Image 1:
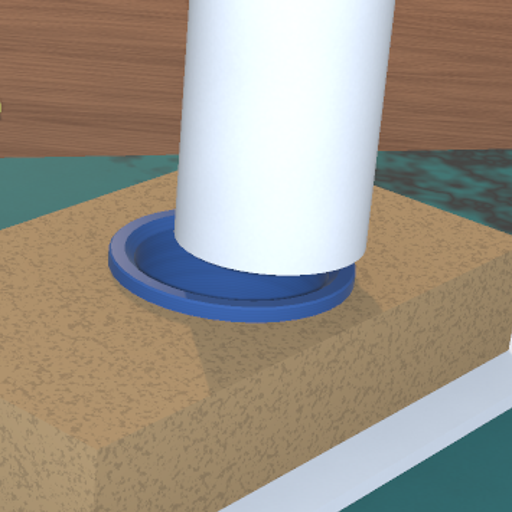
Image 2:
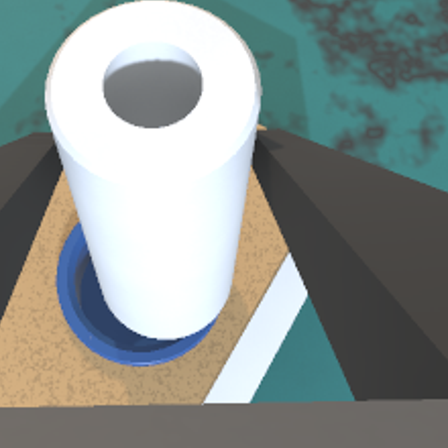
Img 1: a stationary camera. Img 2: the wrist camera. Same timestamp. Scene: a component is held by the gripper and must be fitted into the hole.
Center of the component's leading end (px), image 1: (269, 237)
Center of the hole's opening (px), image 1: (232, 254)
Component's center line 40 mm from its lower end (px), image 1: (288, 37)
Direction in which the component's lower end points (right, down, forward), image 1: [-0.04, 0.90, 0.43]
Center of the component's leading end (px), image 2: (165, 269)
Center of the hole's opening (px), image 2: (141, 273)
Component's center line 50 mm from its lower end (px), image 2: (161, 202)
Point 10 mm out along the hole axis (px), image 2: (140, 263)
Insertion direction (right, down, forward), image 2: [0.00, 0.53, 0.85]
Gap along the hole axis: 4.6 mm
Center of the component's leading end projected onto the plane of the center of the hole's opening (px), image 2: (165, 274)
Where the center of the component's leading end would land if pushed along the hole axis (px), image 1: (267, 259)

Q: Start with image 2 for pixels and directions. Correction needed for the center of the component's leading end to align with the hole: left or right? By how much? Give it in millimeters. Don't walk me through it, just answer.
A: Left, 6.9 mm

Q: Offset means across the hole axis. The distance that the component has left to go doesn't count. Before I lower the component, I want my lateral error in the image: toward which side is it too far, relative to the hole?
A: The right.

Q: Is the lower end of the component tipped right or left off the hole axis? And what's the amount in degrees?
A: Right, 1.4°

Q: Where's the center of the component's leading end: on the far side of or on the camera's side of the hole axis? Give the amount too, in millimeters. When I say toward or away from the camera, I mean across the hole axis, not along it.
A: Camera's side, 0.6 mm

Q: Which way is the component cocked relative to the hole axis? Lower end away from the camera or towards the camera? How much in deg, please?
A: Towards, 1.5°

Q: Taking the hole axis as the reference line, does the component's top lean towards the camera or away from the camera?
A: Away
